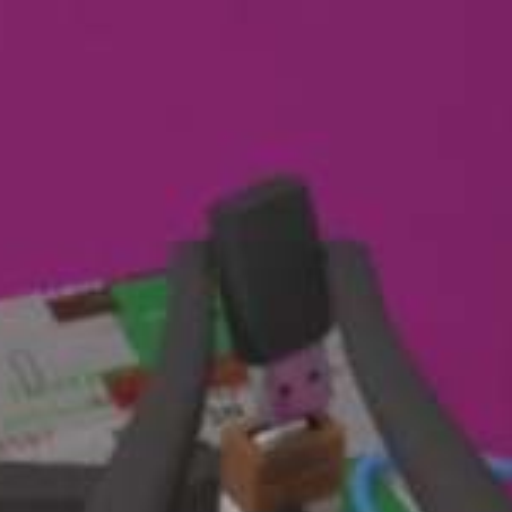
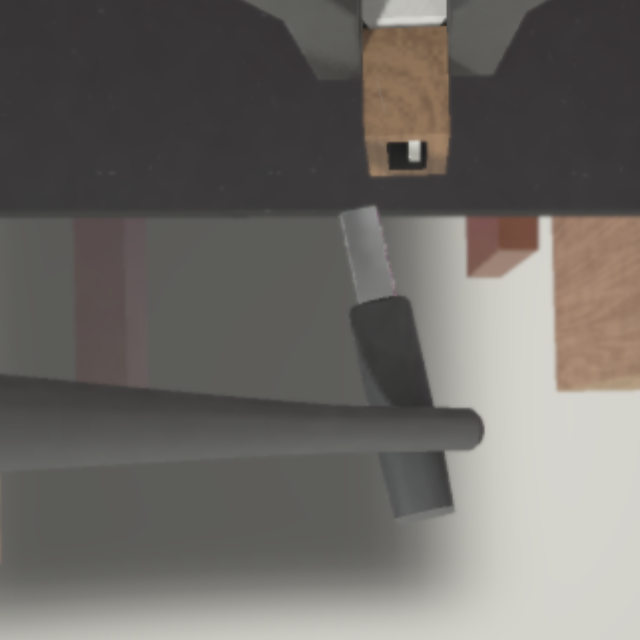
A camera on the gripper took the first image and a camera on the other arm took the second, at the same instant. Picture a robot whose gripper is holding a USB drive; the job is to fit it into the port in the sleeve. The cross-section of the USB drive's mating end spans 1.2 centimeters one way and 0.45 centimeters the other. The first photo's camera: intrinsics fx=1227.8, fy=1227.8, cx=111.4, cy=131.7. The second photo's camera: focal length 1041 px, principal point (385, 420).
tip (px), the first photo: (296, 409)
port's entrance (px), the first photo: (284, 429)
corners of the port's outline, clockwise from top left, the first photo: (243, 432), (307, 409), (324, 426), (260, 450)
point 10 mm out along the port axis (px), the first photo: (287, 380)
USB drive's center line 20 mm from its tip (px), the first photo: (275, 296)
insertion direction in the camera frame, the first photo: [0.01, 0.90, 0.43]
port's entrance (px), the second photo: (407, 156)
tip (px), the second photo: (362, 224)
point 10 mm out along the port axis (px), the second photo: (409, 234)
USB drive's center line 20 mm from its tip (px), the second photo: (395, 377)
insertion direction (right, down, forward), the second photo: [-0.02, -1.00, 0.04]
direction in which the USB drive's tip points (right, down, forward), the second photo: [-0.21, -0.96, 0.16]
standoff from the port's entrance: 9 mm
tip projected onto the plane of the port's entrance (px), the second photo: (360, 152)
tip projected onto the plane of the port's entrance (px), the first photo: (294, 454)
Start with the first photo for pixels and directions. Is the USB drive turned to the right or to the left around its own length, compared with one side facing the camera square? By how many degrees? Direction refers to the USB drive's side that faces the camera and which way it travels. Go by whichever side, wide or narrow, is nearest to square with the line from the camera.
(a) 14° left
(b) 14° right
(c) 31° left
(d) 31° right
d
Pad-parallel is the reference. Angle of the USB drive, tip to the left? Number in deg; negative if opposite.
-12
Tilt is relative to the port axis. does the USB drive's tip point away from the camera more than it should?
no
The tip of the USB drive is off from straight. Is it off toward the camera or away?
toward
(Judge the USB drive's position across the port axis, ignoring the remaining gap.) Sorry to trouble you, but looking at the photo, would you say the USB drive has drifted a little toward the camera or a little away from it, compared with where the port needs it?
toward
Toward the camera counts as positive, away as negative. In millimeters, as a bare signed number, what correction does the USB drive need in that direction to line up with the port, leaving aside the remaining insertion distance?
-6
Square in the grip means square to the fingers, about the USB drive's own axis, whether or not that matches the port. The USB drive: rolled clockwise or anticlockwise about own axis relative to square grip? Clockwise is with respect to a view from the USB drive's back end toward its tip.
anticlockwise
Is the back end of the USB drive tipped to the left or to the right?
left
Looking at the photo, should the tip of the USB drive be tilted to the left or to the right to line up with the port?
To the left.
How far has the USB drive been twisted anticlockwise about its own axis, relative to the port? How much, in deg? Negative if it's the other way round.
2
